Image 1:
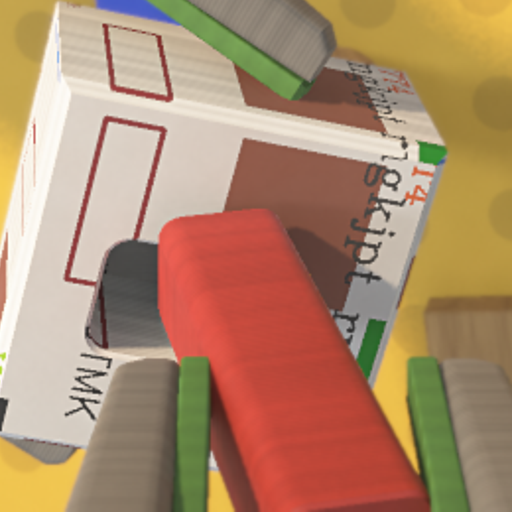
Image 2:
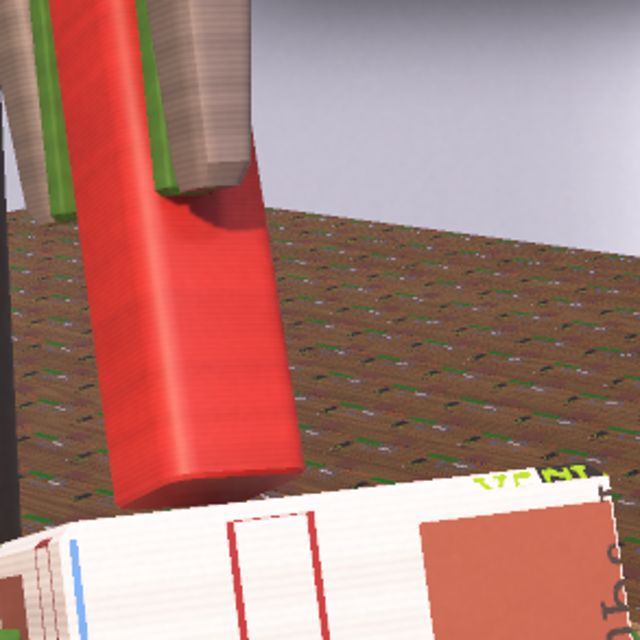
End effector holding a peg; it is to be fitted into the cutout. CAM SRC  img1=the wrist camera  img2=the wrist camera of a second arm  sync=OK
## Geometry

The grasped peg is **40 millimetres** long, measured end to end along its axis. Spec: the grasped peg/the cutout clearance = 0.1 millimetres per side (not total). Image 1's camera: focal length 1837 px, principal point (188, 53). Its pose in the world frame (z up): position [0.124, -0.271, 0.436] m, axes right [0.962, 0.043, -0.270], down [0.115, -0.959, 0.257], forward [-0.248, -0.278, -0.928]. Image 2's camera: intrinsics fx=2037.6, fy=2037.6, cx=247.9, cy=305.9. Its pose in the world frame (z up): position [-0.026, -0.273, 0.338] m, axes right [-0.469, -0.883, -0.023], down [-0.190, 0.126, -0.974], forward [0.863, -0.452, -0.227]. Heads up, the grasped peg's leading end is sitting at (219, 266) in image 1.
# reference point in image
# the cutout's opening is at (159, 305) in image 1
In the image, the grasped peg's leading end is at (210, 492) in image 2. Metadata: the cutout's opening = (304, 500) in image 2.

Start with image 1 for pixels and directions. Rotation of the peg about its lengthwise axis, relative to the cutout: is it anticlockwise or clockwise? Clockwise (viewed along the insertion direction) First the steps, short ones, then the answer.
Across its leading end, its midline runs from (157, 273) to (280, 259)
Matched to the cutout, that would run from (159, 259) to (278, 273)
So it's rolled about 15° anticlockwise
Final answer: Anticlockwise
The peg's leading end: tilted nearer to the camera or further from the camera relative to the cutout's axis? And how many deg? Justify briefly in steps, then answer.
If it were straight, the peg would be seen about 28° from end-on
It's seen about 32° from end-on
Its rear end leans 32 - 28 = 4° further from the camera, so its leading end points nearer to the camera
Final answer: Nearer, 4 deg
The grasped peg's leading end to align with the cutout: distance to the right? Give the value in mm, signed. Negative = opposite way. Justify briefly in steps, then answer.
Leading end at (219, 266), cutout at (159, 305)
Gap along the axis ≈ 1.4 mm
Pushed straight in, it lands at (217, 258)
Its miss has a component of 65.4 px to the right
Scale that way ≈ 11.67 px/mm
Offset = 65.4 / 11.67 = 5.6 mm
Final answer: -5.6
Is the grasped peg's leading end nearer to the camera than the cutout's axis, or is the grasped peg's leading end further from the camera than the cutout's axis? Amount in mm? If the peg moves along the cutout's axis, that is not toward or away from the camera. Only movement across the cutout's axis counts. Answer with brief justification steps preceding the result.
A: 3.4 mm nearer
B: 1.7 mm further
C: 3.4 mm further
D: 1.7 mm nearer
Image 1: leading end at (219, 266), cutout at (159, 305)
Image 2: leading end at (210, 492), cutout at (304, 500)
Let g be the gap along the axis, d the offset away from image 1's camera, and s the offset to the right in image 1
s ≈ 5.6 mm
In image 1 it looks -2.5 mm out along the axis: 0.48 g + 0.88 d - 0.03 s = -2.5
In image 2 it looks 1.4 mm out along the axis: 1.0 g - 0.02 d - 0.02 s = 1.4
Solving: g = 1.4 mm, d = -3.4 mm
Final answer: A
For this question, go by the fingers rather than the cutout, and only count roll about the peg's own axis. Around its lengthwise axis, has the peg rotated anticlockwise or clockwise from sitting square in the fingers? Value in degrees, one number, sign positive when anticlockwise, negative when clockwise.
-1
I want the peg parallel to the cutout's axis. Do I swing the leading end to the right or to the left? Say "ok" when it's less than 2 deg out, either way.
Right
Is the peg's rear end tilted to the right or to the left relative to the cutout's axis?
Right
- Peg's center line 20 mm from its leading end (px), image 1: (278, 395)
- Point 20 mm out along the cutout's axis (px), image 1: (178, 431)
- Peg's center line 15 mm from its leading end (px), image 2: (179, 278)
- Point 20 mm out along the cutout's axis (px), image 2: (266, 203)
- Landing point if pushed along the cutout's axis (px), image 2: (212, 513)
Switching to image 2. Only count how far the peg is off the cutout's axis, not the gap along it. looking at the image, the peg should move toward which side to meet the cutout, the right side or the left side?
the right side
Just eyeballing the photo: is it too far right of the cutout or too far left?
It's too far left.
